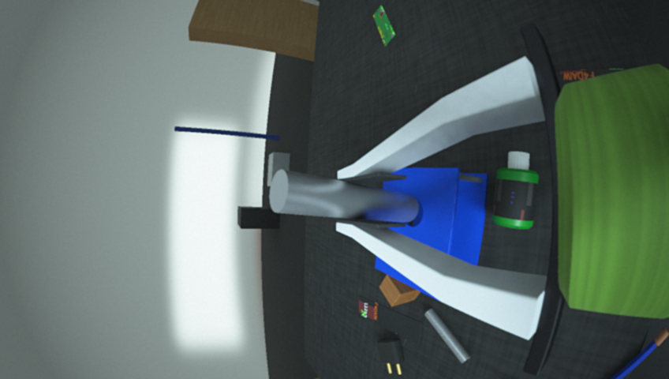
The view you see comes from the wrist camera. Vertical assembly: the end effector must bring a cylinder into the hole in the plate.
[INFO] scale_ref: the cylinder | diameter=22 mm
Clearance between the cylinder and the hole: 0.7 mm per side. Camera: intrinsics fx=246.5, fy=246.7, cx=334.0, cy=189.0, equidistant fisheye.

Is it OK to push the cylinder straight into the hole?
No. Tilt the cylinder's tail end 4° toward the bottom of the picture and 10° to the far side, pivoting on its tip. Shift the cylinder 3.3 mm toward the bottom of the picture and 1.4 mm to the near side. Then push it straight in.
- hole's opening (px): (412, 212)
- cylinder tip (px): (407, 208)
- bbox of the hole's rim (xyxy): [402, 197, 423, 226]
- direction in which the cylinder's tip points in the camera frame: [0.79, 0.13, 0.61]
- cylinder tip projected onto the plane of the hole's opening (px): (411, 208)
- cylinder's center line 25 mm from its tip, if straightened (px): (382, 208)
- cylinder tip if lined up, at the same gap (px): (408, 212)
